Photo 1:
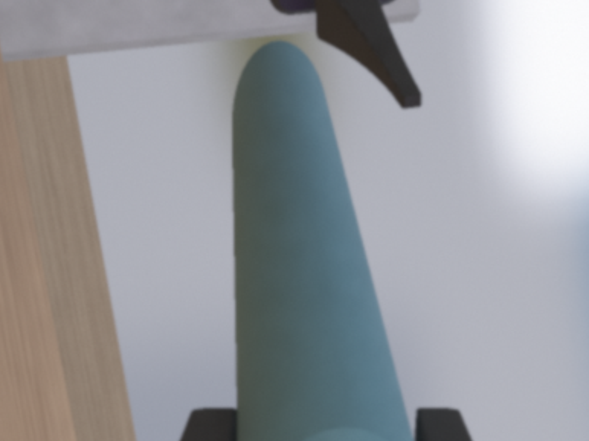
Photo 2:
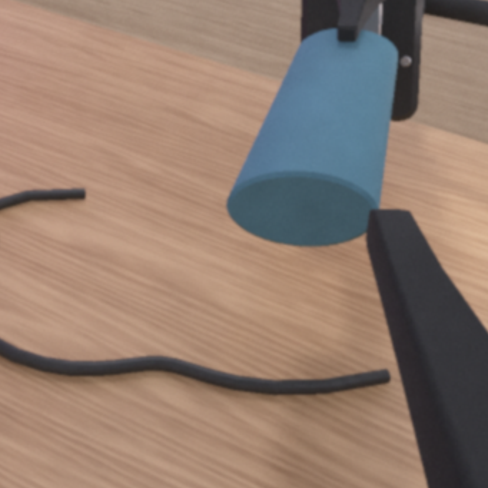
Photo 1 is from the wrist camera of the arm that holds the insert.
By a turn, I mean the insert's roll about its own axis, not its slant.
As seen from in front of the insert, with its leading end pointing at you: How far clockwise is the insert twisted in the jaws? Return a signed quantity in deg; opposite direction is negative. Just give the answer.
0
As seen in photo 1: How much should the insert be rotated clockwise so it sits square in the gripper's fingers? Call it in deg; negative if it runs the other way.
0
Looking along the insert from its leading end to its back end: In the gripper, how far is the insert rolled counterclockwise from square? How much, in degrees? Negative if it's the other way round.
0
